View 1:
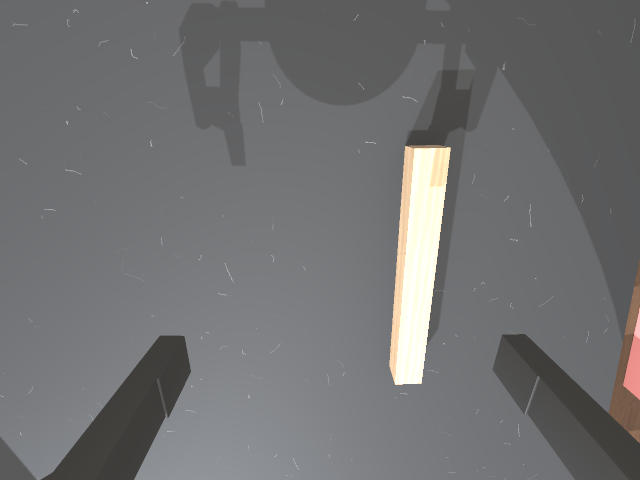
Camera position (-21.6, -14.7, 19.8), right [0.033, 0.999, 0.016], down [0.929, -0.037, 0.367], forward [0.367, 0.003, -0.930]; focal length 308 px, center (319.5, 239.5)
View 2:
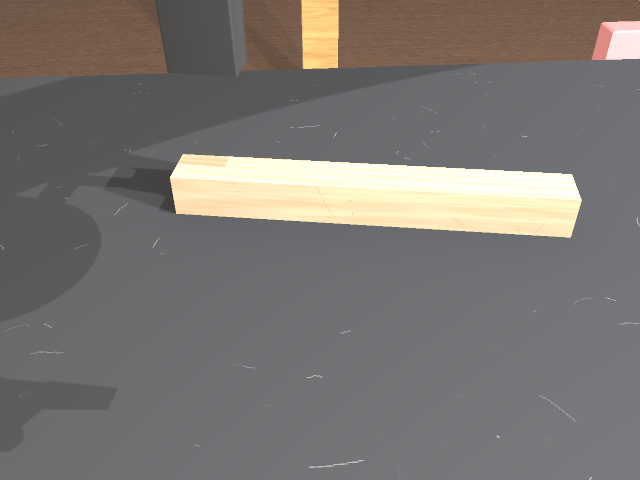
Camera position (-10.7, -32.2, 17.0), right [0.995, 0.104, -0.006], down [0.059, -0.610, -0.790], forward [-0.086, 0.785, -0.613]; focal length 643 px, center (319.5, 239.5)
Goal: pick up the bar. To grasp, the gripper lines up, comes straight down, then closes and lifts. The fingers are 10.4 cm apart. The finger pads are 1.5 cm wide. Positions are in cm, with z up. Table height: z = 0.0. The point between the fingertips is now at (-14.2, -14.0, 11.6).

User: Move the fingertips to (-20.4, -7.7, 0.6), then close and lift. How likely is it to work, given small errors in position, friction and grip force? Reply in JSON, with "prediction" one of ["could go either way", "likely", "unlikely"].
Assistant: {"prediction": "could go either way"}

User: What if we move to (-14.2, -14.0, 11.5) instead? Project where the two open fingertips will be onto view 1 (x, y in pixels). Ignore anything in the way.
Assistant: (189, 351) and (495, 350)

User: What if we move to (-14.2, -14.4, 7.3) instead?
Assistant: (214, 288) and (437, 288)

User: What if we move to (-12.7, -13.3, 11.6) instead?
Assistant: (217, 387) and (509, 385)

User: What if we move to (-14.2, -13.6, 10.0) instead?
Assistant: (213, 324) and (484, 323)

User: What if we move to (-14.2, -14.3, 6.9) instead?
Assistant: (220, 283) and (437, 283)

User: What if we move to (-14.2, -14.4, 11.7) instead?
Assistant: (175, 357) and (488, 355)

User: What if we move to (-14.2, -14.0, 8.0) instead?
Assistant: (219, 296) and (452, 295)
